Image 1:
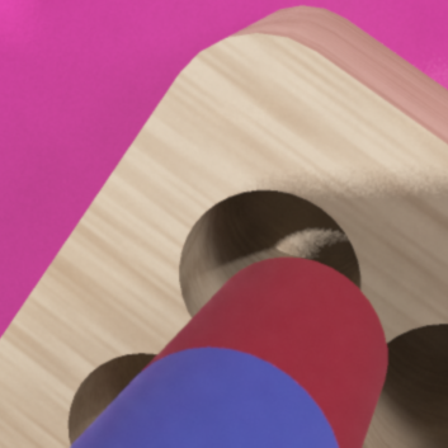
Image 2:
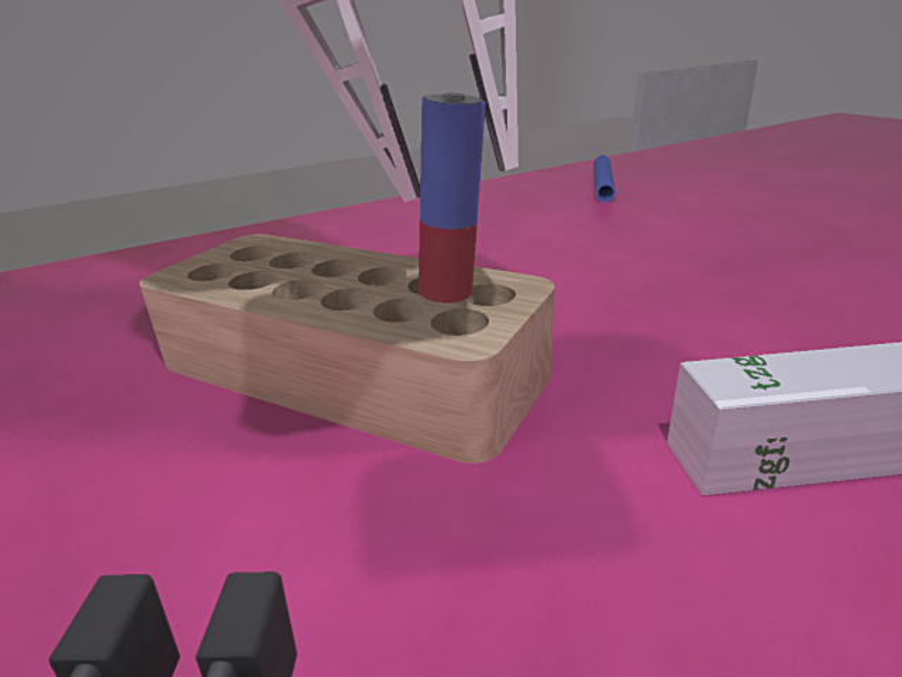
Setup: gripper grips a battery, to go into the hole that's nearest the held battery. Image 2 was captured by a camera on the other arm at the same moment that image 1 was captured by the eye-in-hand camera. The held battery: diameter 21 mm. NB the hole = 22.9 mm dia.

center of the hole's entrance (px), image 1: (268, 279)
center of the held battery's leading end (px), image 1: (294, 347)
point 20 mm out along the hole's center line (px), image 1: (239, 342)
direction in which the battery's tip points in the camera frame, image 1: [0.30, -0.10, 0.95]
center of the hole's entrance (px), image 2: (459, 321)
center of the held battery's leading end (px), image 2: (445, 291)
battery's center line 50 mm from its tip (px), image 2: (451, 160)
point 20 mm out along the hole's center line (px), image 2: (457, 274)
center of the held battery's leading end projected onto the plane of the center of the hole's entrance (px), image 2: (446, 318)
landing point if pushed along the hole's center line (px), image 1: (306, 309)
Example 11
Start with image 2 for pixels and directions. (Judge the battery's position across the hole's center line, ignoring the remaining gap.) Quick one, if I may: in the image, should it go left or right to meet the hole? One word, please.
right
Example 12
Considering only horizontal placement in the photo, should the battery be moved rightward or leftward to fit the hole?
It should be moved rightward.
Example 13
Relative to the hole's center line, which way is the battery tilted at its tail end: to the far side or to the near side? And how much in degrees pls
near side, 2°
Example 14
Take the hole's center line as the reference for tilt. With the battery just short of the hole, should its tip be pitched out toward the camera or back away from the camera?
Out toward the camera
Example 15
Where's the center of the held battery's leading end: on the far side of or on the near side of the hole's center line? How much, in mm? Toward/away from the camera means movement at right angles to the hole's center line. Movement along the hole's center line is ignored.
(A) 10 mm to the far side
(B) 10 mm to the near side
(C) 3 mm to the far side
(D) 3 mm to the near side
C
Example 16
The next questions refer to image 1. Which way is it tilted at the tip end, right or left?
right
